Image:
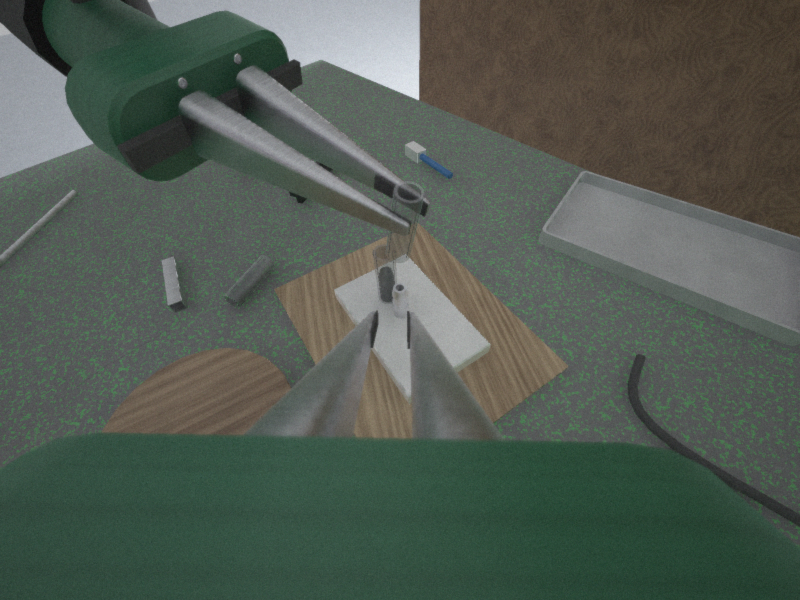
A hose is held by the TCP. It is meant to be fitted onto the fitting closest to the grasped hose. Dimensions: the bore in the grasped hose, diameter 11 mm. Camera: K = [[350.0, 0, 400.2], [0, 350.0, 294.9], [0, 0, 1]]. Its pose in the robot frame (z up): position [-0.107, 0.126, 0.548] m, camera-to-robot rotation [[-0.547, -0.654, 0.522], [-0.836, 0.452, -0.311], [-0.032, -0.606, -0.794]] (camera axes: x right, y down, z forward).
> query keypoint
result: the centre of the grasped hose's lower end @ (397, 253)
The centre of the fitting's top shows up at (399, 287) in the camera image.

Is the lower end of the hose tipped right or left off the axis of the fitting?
Left
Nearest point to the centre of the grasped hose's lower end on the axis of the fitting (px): (397, 253)

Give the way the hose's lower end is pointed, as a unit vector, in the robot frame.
[0.17, 0.07, -0.98]

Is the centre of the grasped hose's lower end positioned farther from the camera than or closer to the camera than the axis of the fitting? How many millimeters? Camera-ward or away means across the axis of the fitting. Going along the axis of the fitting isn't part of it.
0 mm
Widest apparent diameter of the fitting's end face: 13 px
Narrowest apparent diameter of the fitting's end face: 10 px

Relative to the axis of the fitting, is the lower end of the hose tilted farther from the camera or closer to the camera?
Farther
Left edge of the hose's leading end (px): (385, 253)
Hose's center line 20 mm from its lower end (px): (402, 229)

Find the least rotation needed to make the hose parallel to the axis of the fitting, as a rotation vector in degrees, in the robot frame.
[-4, 10, 0]
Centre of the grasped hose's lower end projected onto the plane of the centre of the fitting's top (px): (399, 287)
